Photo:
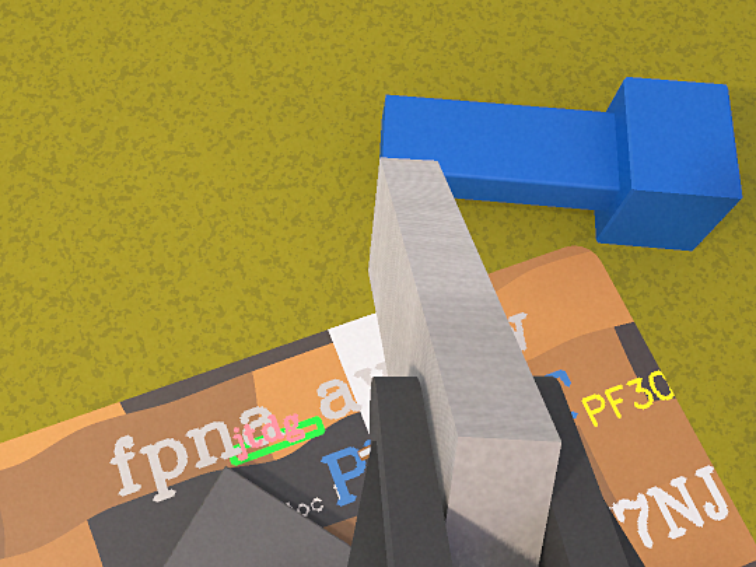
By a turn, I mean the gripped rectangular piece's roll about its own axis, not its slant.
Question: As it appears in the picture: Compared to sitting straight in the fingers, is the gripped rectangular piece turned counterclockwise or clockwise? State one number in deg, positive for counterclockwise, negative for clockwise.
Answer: -4

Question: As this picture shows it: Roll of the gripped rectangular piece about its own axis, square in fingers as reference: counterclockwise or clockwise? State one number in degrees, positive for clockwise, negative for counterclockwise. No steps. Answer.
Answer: 4

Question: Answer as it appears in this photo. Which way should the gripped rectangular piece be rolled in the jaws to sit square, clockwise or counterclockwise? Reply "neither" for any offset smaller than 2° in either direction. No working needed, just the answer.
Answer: counterclockwise

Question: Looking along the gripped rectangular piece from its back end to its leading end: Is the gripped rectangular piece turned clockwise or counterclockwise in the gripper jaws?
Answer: clockwise
